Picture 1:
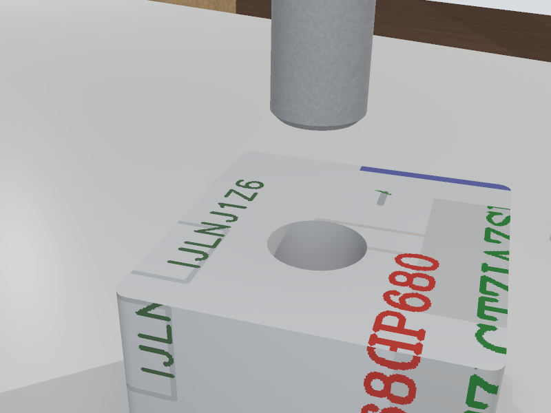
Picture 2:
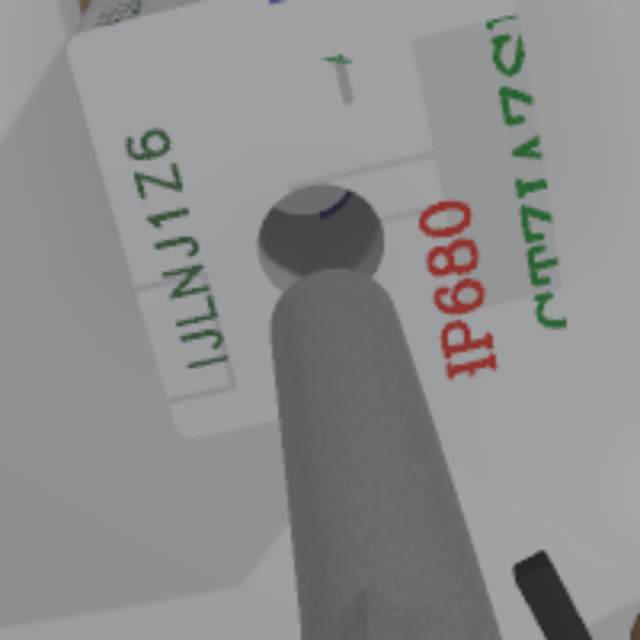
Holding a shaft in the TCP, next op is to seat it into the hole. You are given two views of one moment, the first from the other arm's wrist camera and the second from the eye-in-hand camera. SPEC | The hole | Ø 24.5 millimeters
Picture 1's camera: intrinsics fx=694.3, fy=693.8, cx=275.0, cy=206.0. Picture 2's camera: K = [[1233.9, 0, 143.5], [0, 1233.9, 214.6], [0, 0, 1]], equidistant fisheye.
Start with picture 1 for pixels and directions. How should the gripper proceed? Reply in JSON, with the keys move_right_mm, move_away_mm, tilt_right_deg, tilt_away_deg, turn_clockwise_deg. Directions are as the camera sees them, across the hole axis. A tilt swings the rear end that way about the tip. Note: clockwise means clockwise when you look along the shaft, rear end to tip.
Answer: {"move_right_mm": 1.1, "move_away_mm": 0.8, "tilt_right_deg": 0, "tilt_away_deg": 1, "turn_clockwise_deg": 0}
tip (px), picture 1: (317, 115)
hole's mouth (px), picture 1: (316, 244)
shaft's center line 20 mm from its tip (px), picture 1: (322, 25)
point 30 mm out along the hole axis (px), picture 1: (322, 128)
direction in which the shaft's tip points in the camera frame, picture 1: [-0.02, 0.89, 0.46]
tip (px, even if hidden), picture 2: (333, 323)
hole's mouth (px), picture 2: (321, 245)
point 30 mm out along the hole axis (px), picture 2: (335, 309)
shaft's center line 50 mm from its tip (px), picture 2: (368, 486)
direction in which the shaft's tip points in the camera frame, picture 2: [0.04, -0.34, 0.94]
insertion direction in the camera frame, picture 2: [0.05, -0.34, 0.94]
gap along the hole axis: 33.3 mm
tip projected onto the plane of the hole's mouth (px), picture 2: (317, 250)
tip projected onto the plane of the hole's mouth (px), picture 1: (312, 245)
